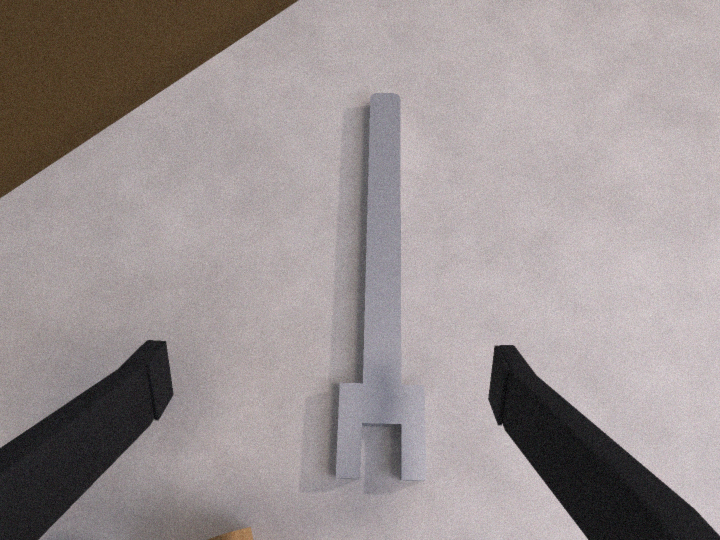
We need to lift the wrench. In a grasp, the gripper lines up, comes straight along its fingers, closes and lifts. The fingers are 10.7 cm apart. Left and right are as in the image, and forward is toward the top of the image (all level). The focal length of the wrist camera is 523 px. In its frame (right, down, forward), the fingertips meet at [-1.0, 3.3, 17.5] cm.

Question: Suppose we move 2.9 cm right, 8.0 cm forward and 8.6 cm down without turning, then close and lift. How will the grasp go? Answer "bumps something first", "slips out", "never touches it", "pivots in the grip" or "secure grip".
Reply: secure grip

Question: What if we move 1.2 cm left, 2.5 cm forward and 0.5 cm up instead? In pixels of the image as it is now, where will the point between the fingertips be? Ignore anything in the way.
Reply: [298, 294]

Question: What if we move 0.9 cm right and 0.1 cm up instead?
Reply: [356, 369]

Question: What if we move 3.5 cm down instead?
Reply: [334, 390]

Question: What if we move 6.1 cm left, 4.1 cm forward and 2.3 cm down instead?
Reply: [185, 281]
